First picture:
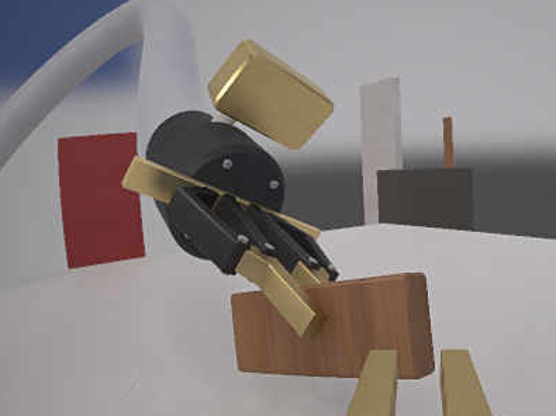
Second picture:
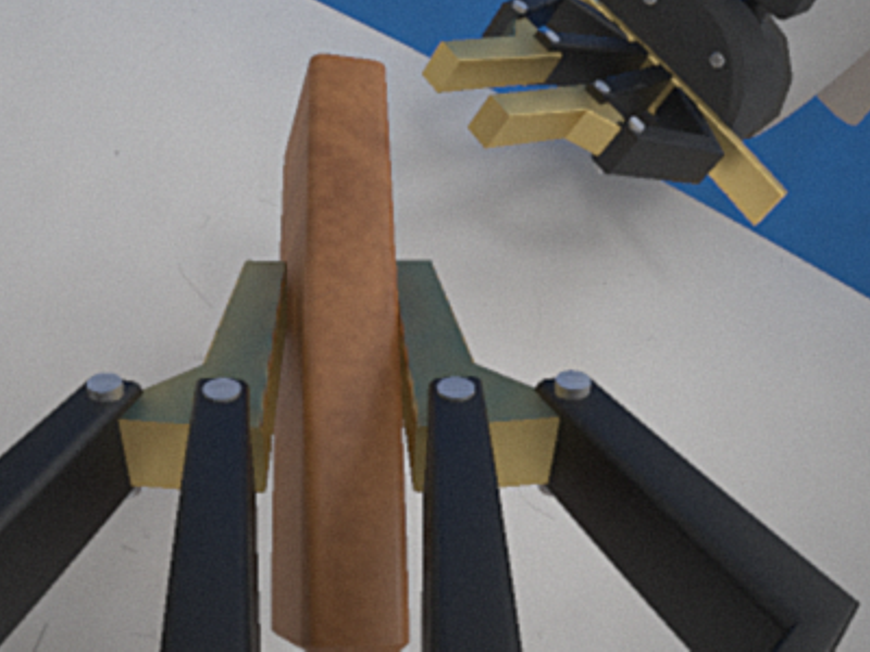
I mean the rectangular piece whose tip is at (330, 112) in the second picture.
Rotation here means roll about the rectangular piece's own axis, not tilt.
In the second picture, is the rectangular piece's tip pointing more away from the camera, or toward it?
away

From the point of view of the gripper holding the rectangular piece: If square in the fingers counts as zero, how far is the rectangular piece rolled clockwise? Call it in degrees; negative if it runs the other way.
11.8

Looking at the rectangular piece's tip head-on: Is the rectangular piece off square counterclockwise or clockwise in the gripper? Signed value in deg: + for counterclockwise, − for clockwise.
11.8

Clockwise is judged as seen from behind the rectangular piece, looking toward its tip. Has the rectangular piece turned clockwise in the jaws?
yes

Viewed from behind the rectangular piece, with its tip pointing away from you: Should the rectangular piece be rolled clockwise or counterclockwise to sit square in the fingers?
counterclockwise
